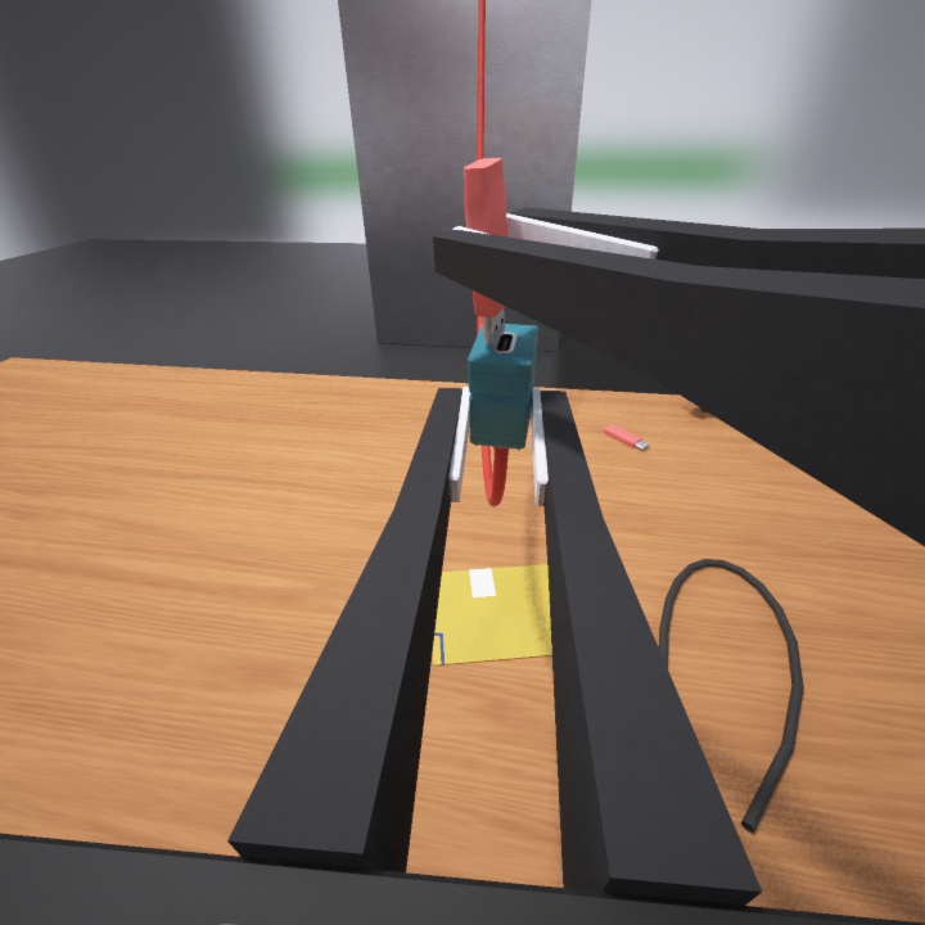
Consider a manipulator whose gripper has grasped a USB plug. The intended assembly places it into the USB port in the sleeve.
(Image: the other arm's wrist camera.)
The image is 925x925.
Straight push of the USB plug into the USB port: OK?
No. Swing the USB plug's back end 4.4° right, pivoting on its tip. Turn it 12.4° counterclockwise, as seen from its back end. Shift the USB plug 2.3 mm right. Then slide it straight in.
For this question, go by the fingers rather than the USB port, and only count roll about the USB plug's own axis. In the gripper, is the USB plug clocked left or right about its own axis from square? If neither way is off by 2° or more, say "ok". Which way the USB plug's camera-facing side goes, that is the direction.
Right
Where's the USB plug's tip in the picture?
(494, 337)
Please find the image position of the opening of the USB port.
(504, 342)
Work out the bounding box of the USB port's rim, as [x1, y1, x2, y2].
[496, 333, 512, 351]
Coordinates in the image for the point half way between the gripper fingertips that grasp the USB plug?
(477, 236)
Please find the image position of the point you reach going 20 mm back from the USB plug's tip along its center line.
(488, 245)
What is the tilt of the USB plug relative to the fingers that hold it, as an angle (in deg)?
93.7
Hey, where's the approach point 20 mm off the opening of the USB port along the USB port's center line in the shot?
(507, 250)
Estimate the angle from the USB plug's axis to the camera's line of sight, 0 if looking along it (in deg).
64.4
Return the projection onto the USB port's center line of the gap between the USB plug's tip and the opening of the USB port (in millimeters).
1.0
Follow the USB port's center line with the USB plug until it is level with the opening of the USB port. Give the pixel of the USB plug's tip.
(494, 341)
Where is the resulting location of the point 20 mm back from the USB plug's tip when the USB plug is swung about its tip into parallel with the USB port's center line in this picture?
(496, 245)
